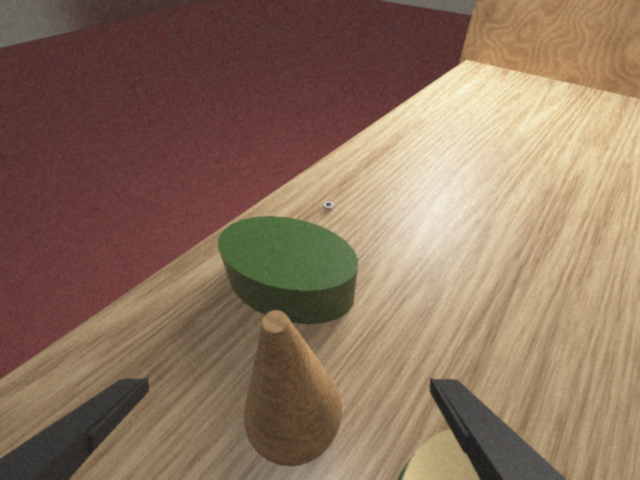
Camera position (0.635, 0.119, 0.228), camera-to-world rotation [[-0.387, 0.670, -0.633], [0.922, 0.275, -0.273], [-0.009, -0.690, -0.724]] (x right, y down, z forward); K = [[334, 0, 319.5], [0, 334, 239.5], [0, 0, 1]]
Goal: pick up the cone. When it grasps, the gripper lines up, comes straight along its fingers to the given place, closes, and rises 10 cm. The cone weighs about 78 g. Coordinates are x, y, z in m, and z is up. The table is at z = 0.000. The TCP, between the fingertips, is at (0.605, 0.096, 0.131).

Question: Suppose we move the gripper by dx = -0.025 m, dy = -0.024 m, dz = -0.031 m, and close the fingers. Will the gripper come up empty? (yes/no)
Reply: no
